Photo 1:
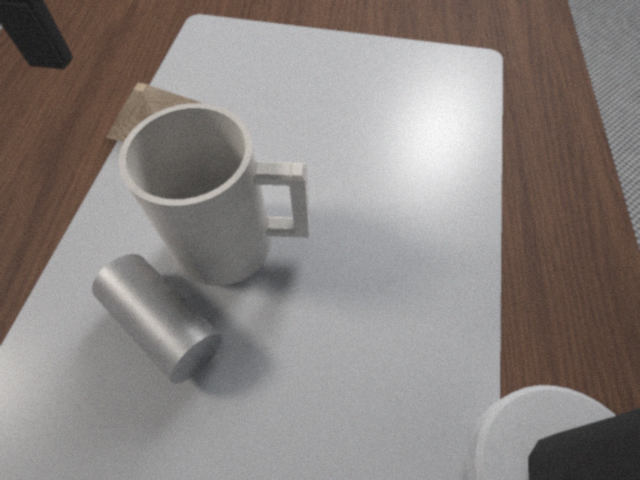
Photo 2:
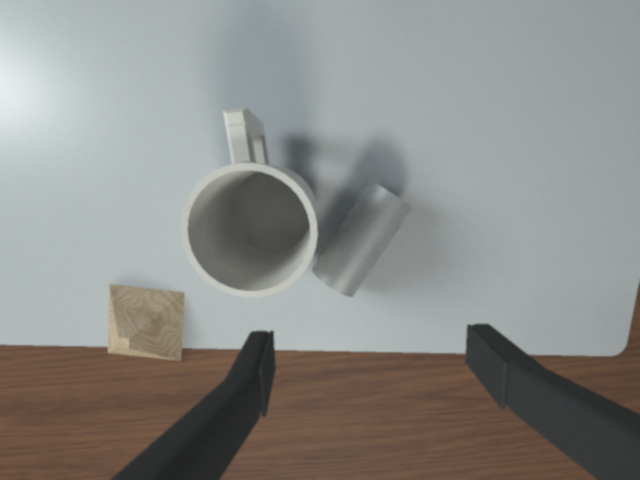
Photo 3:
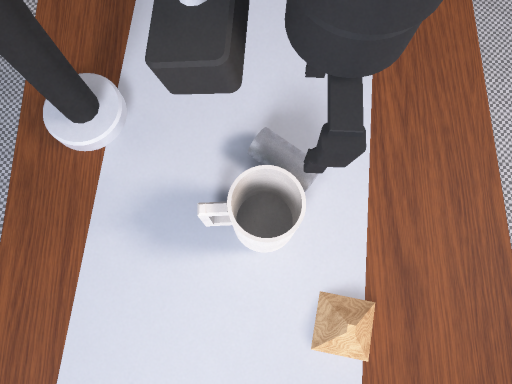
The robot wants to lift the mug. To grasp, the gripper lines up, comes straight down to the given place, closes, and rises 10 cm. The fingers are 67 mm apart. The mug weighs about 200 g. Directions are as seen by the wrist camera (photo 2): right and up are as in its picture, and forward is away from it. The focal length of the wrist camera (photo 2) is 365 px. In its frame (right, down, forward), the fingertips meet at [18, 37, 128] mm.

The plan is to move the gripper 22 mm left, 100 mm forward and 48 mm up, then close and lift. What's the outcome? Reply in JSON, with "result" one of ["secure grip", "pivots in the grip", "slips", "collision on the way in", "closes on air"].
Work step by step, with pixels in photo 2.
Open fingertips: [260, 223] and [367, 220]
Their height above the table: 50 mm
Way in: clear.
The fingers overlap it by 45 mm from their tips.
Width at the pads: 4 mm
Once gripped, the pads press on it about 5° from head-on.
Weight: about 200 g
Center of mass: [262, 208], 34 mm horizontally from the middle of where it's gripped
The pads can hold that.
Answer: {"result": "secure grip"}
